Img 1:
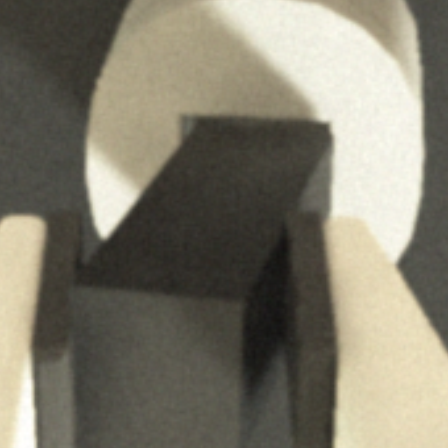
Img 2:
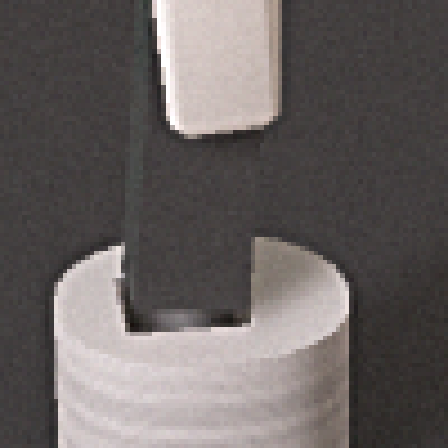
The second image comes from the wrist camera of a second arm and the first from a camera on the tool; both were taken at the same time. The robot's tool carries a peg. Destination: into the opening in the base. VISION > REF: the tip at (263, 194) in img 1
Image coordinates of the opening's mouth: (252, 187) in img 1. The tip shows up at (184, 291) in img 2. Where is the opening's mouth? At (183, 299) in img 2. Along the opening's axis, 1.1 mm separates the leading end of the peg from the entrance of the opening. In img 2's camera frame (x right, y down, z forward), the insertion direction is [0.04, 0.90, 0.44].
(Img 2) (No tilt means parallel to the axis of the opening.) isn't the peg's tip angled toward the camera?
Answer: yes
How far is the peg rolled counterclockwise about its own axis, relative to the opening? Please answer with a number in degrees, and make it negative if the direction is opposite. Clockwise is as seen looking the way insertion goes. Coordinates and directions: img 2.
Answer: 0
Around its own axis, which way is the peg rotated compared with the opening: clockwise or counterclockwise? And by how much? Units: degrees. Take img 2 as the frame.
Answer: 0°
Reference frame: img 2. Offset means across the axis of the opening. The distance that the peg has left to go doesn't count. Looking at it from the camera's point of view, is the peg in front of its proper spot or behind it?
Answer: front
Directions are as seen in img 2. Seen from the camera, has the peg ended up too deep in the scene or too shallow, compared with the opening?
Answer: Too shallow
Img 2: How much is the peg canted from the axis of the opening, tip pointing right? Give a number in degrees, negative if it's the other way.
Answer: -4
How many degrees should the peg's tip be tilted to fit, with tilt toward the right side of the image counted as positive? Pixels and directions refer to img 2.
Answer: 4°
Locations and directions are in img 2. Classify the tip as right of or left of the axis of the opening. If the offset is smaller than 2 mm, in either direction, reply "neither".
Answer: neither
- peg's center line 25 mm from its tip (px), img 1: (174, 341)
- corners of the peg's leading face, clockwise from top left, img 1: (196, 122), (335, 133), (328, 266), (194, 253)
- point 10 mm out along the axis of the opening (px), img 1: (241, 254)
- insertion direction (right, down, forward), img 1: [0.10, -0.43, 0.90]
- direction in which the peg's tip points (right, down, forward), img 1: [0.22, -0.33, 0.92]
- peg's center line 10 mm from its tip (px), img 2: (192, 167)
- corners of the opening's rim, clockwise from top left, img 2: (116, 276), (235, 267), (252, 323), (129, 332)
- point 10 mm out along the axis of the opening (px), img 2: (180, 183)
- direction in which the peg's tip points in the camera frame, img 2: [-0.04, 0.95, 0.32]
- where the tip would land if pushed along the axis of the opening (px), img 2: (184, 303)
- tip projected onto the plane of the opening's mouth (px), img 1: (264, 188)
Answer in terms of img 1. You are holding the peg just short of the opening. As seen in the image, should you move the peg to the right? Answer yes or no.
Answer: No
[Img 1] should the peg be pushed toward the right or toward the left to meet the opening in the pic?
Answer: toward the left
